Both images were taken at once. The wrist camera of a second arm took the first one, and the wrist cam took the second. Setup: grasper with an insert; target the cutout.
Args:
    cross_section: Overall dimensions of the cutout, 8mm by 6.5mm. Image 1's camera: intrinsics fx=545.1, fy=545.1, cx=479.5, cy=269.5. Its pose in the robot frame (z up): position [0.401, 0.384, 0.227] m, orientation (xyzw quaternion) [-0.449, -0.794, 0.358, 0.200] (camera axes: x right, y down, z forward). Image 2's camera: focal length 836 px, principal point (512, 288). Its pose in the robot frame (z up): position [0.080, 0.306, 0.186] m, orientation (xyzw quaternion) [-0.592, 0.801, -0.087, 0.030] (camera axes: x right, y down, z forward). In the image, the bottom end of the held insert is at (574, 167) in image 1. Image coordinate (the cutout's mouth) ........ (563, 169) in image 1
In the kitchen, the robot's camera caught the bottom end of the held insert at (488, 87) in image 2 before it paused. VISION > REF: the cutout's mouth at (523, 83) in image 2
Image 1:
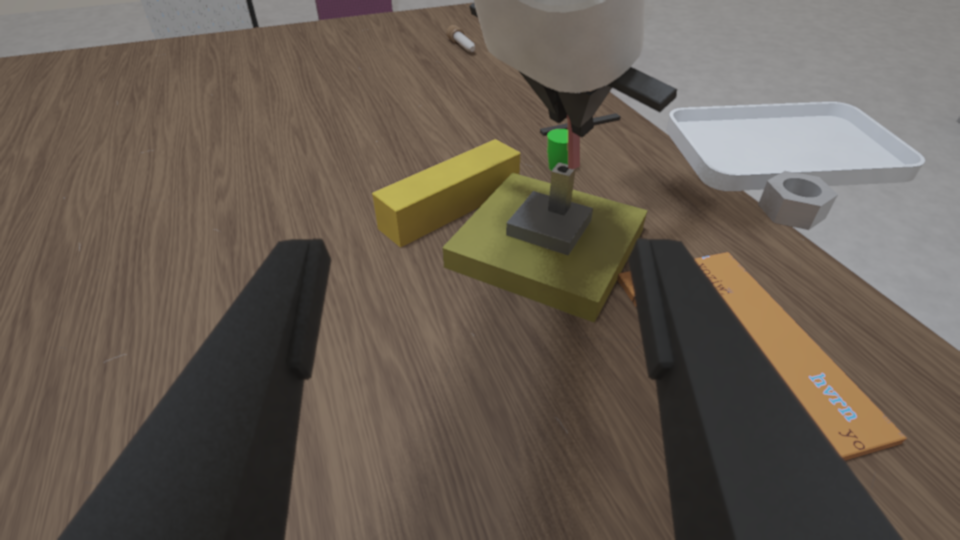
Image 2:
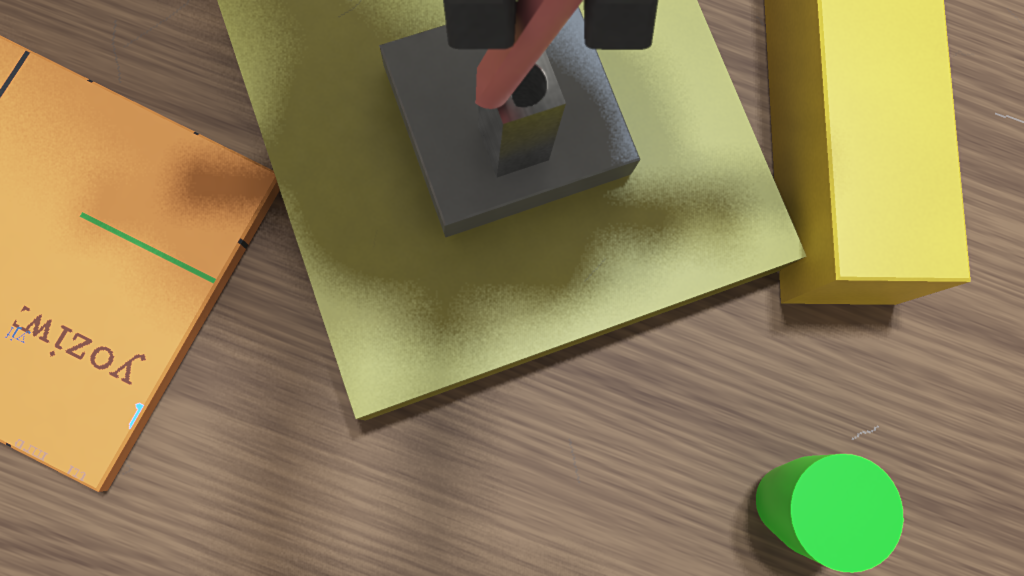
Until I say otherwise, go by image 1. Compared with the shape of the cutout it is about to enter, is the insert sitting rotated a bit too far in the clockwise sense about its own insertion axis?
Yes
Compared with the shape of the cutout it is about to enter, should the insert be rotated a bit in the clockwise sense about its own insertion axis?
No
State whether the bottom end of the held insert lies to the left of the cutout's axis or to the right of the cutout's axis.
Right
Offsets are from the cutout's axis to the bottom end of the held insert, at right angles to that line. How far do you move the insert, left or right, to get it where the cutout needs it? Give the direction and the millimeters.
5.9 mm left
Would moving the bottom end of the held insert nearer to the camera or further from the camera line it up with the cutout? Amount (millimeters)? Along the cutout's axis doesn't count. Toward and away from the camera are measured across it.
Further, 1.9 mm
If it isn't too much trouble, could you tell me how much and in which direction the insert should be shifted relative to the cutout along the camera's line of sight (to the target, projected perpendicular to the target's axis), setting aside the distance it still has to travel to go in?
1.9 mm away from the camera
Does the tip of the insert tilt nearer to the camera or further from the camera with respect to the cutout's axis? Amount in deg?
Nearer, 10 degrees
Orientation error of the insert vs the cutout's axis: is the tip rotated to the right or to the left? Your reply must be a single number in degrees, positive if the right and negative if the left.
7
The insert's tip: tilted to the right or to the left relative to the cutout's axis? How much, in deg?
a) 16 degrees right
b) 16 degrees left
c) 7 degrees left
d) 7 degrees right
d
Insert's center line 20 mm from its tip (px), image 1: (573, 134)
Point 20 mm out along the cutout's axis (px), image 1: (567, 138)
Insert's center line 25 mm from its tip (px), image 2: (531, 22)
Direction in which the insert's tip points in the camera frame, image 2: [-0.26, 0.11, 0.96]
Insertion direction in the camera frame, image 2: [-0.05, 0.18, 0.98]
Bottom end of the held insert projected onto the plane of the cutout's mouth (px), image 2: (487, 95)
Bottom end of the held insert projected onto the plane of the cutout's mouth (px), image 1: (573, 171)
